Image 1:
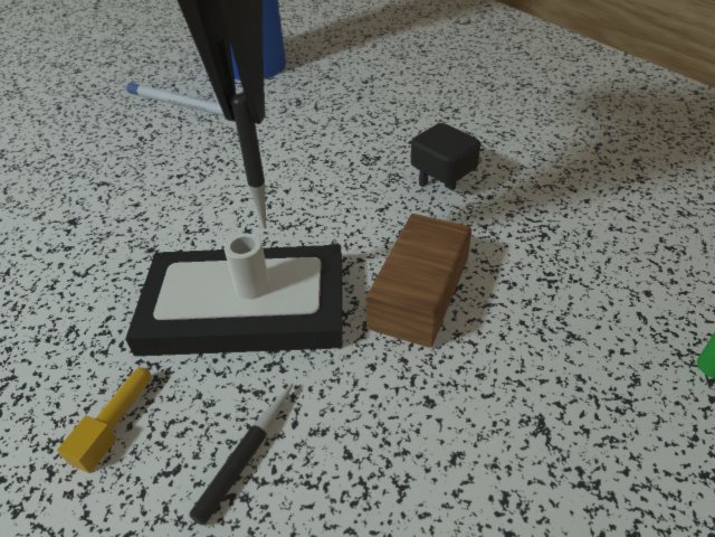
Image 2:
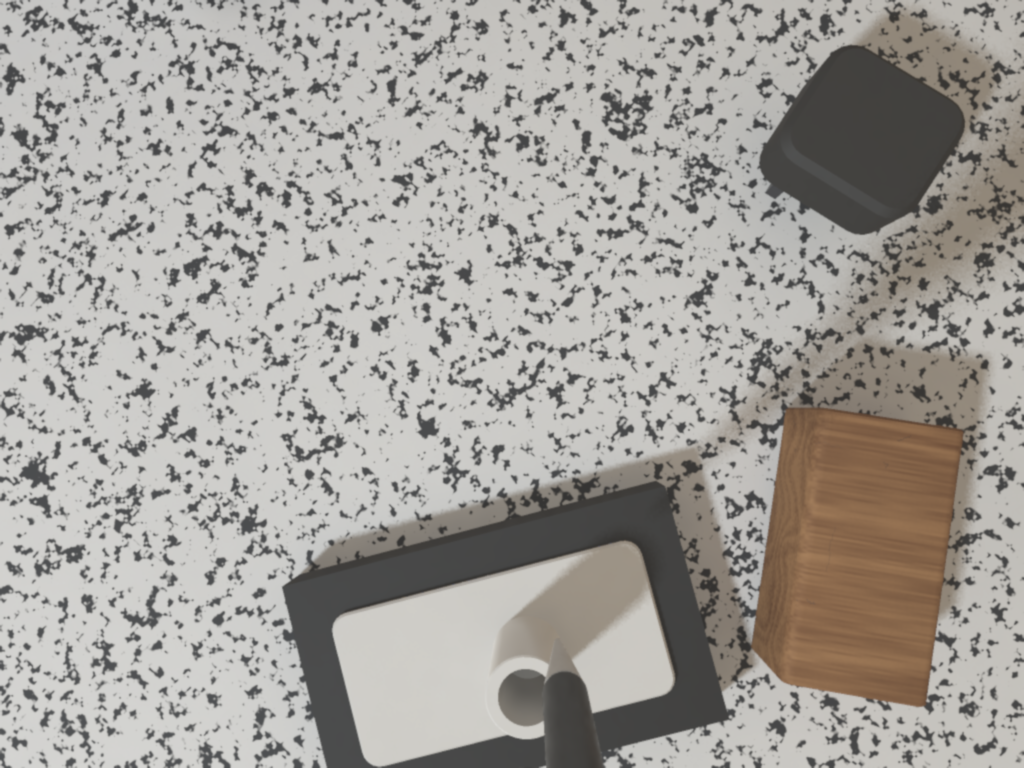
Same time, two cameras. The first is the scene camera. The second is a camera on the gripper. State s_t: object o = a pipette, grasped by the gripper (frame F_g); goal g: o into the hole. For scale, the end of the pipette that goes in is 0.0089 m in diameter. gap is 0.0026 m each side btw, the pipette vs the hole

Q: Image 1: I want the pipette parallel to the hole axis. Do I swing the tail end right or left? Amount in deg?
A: 0.7° left

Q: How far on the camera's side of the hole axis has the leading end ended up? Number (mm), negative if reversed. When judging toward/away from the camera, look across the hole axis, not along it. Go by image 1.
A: -8.8

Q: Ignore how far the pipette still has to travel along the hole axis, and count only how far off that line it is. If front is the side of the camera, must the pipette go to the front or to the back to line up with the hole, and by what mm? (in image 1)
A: To the front, 8.8 mm.

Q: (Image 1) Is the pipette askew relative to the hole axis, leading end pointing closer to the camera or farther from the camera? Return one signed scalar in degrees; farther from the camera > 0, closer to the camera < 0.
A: 0.4

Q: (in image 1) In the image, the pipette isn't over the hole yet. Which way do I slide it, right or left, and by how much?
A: Left, 13.9 mm

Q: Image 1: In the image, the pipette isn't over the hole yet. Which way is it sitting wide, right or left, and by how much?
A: Right, 13.9 mm

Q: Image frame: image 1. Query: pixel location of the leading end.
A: (264, 227)

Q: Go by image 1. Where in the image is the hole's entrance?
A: (242, 245)

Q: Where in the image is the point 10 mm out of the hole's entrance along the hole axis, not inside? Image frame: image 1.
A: (239, 231)

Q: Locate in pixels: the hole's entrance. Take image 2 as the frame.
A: (526, 697)

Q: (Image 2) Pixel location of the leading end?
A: (557, 641)

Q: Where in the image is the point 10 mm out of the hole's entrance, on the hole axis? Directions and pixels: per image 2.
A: (525, 715)

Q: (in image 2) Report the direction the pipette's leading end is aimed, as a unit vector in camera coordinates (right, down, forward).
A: [0.03, 0.04, 1.00]

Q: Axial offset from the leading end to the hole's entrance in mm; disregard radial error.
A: 1.9 mm

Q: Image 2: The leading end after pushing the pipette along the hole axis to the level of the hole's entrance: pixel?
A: (557, 639)

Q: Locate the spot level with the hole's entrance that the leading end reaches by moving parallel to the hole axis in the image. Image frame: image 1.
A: (265, 230)
